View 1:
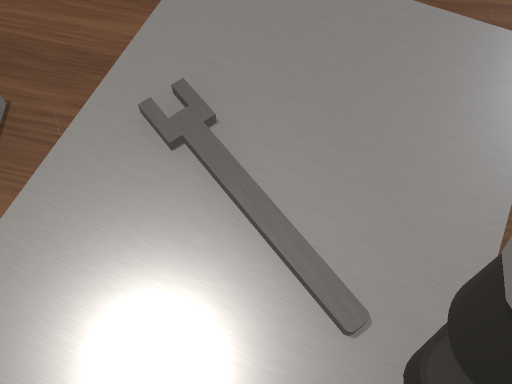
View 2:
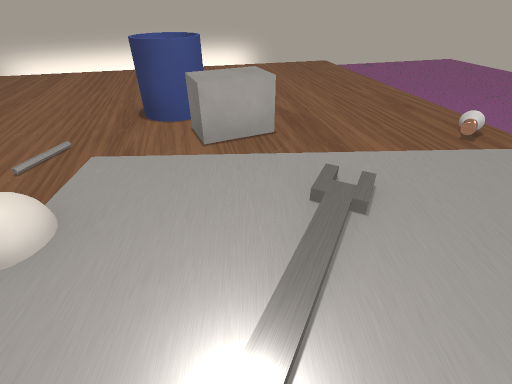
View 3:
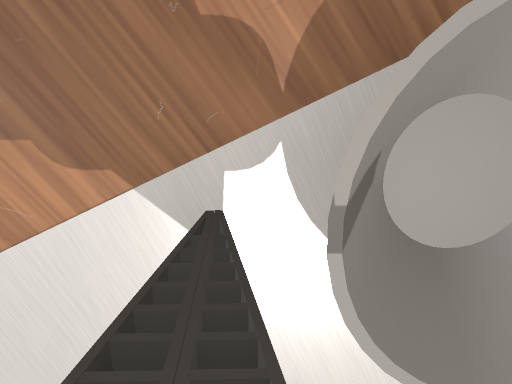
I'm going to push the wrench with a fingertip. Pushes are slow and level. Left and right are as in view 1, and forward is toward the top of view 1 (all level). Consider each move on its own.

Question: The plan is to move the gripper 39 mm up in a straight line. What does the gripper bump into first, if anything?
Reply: Nothing

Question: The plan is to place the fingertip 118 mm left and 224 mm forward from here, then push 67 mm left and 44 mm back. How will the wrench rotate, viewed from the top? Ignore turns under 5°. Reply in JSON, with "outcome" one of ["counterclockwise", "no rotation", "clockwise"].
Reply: {"outcome": "counterclockwise"}

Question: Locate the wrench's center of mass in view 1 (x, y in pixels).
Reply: (241, 188)

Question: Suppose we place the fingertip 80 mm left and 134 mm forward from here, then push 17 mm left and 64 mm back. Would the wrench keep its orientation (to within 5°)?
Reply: No.

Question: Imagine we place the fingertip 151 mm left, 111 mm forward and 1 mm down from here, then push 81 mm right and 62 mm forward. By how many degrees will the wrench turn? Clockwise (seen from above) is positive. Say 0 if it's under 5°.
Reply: 32

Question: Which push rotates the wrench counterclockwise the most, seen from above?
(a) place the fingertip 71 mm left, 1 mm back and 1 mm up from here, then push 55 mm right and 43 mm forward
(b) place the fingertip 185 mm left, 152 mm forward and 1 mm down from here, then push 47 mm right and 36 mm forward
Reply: (a)

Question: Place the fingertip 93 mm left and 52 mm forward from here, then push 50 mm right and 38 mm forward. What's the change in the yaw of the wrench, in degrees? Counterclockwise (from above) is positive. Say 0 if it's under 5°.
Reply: 19

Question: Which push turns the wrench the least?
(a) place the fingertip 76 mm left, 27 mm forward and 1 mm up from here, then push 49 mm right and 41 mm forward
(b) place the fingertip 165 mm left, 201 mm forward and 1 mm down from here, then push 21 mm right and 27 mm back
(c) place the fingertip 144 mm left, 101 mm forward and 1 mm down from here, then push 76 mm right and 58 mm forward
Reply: (b)

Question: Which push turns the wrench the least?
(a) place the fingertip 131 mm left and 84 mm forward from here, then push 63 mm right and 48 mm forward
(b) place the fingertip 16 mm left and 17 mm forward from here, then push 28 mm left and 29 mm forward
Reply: (b)

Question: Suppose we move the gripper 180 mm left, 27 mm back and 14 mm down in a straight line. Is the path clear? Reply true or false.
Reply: false
